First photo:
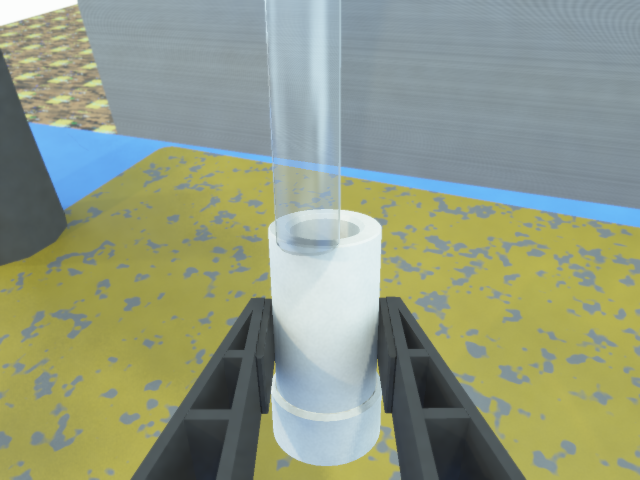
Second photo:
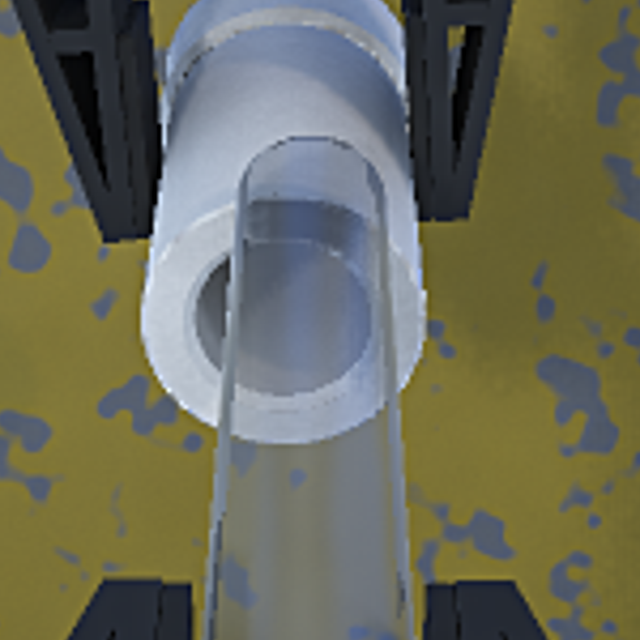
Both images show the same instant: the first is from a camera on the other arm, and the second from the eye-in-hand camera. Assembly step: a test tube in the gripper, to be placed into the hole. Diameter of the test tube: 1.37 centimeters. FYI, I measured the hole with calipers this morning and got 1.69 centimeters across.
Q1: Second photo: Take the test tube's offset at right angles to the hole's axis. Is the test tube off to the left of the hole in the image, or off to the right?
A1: It's off to the right.
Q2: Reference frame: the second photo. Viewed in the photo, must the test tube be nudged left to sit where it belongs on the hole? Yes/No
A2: Yes
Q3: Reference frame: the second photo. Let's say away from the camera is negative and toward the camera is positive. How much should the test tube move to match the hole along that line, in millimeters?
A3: -13 mm
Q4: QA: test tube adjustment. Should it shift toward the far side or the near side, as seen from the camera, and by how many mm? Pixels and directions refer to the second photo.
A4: Far side, 13 mm
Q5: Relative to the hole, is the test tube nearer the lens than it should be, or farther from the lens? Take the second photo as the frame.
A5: Nearer
